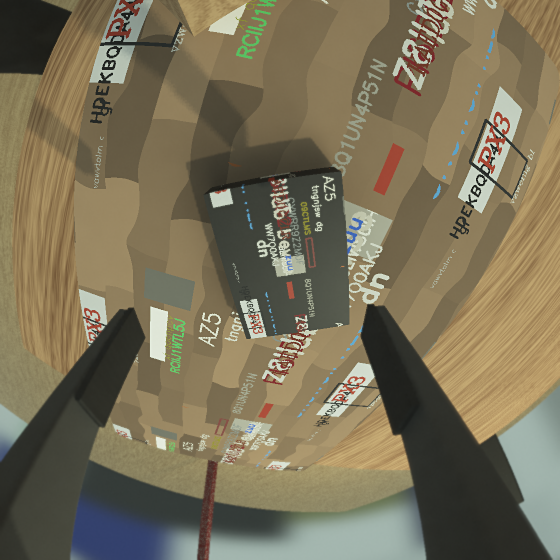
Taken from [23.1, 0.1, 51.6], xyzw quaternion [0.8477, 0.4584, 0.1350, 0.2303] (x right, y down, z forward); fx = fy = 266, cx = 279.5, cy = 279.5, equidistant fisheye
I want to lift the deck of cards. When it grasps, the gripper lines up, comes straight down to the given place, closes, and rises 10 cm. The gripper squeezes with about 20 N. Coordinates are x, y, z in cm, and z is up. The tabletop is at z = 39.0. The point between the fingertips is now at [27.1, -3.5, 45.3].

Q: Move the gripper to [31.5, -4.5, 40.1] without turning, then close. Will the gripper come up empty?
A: No.

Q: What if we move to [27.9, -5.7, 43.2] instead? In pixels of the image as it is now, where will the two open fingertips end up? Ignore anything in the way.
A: [144, 322] and [310, 322]

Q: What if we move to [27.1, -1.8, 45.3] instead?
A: [172, 300] and [410, 294]
